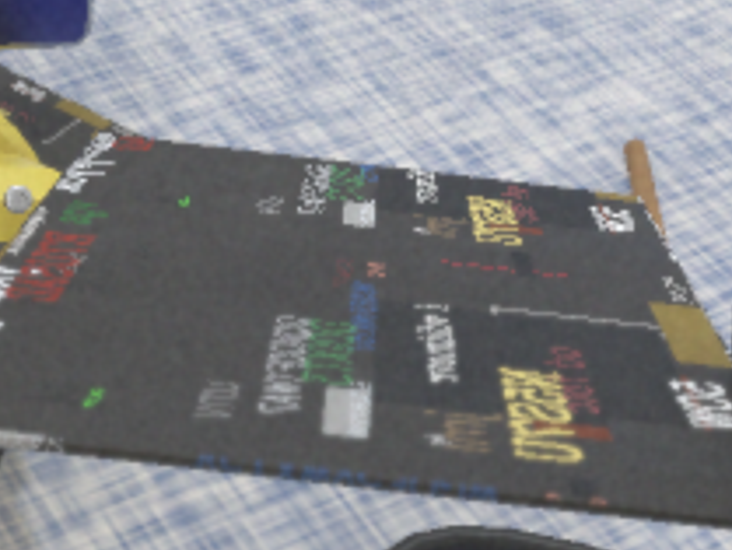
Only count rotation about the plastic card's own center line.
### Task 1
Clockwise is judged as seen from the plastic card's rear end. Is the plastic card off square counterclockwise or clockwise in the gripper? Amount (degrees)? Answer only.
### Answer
7° clockwise

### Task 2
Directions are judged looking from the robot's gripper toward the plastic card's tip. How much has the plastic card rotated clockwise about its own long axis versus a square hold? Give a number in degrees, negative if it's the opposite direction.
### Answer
7

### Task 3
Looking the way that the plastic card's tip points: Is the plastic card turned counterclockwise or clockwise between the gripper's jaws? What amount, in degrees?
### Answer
7° clockwise

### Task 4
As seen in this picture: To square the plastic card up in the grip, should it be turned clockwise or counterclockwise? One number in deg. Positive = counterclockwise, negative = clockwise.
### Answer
7
